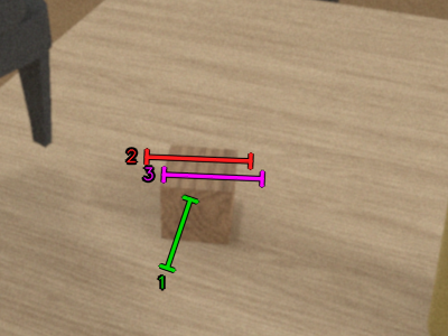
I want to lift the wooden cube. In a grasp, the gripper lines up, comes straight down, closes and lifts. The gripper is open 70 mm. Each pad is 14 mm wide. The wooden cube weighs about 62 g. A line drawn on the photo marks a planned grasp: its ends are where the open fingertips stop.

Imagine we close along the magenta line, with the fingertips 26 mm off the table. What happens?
It's held firmly, and lifts cleanly.
